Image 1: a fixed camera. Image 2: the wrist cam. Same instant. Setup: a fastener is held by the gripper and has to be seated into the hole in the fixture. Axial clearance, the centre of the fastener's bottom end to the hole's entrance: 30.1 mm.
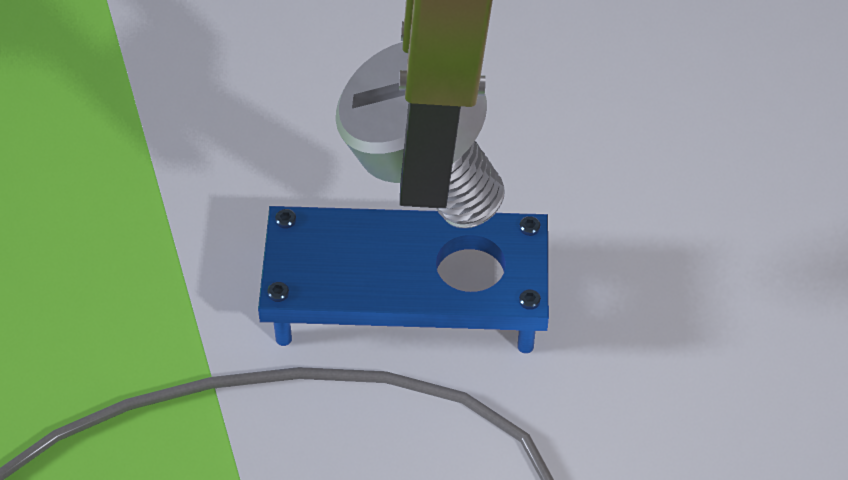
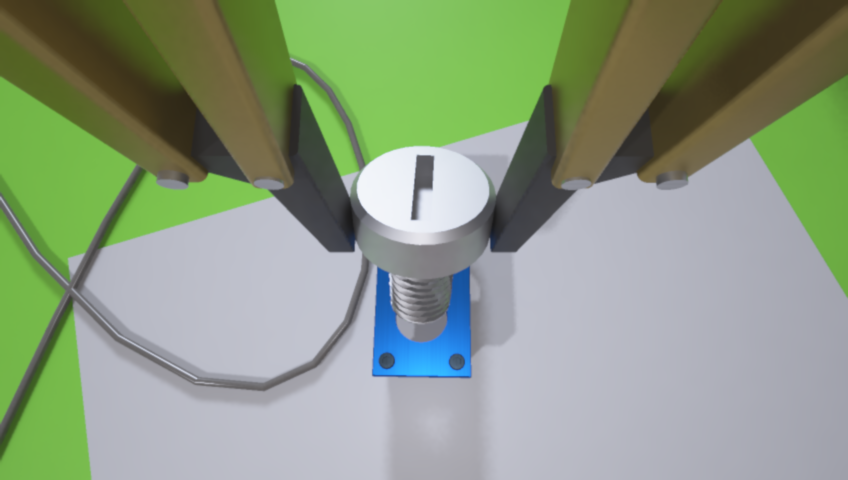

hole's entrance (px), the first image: (470, 263)
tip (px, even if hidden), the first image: (473, 200)
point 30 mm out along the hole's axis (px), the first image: (473, 201)
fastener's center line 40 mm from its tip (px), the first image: (413, 113)
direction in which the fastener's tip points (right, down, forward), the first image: [0.42, 0.56, 0.72]
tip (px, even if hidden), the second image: (420, 300)
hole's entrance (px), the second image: (421, 315)
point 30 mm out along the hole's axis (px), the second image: (420, 300)
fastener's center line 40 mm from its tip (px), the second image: (422, 213)
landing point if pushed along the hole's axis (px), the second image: (421, 316)
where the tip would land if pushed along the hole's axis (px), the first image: (471, 262)
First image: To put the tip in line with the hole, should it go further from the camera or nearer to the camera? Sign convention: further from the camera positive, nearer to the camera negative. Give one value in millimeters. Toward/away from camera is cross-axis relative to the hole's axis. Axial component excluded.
0.0
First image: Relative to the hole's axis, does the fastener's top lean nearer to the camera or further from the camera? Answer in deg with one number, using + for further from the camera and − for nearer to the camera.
1
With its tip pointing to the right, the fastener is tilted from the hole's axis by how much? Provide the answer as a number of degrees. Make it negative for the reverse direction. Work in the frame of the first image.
25
